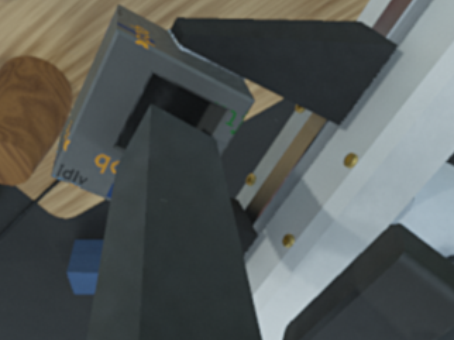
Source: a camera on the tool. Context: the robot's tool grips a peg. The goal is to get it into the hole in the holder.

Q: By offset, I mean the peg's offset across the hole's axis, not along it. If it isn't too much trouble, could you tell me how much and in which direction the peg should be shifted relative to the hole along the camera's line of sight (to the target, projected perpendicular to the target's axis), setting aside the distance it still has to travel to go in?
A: 4.5 mm toward the camera

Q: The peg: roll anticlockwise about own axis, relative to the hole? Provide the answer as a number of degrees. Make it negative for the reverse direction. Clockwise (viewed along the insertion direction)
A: -2

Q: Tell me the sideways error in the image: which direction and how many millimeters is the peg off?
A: Left, 2.3 mm

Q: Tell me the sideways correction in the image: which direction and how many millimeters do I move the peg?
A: Right, 2.3 mm
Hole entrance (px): [170, 129]
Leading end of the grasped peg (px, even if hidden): [165, 151]
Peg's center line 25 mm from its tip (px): [166, 192]
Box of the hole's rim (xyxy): [115, 73, 227, 178]
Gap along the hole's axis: 3.5 mm
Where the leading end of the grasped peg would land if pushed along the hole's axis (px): [164, 145]
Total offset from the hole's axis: 5.1 mm
